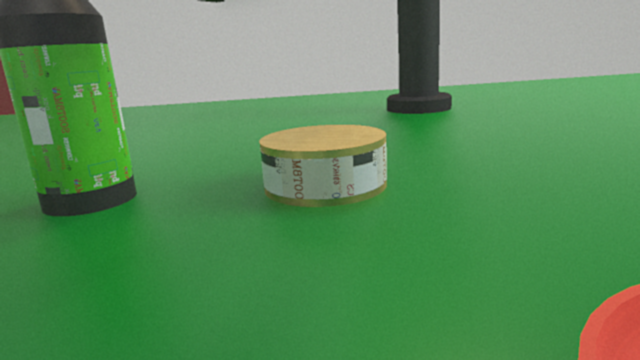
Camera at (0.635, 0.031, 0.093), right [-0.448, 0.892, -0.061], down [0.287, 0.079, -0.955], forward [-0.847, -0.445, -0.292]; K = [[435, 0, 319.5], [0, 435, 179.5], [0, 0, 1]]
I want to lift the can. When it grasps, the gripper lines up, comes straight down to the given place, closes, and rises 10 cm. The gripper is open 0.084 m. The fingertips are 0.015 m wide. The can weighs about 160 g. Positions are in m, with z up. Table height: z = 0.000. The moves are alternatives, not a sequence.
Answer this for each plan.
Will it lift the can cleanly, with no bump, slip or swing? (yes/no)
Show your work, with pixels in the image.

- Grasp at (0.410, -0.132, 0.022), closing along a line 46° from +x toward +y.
Open fingertips: (247, 151) and (273, 180)
Their height above the table: 0.022 m
Way in: clear.
The fingers overlap it by 0.013 m from their tips.
They only catch its edge, so the first finger pushes it aside.
Answer: no

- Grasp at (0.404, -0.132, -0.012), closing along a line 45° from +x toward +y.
Open fingertips: (256, 192) and (282, 232)
Their height above the table: -0.012 m
Way in: a finger hits the table at (269, 221).
Answer: no
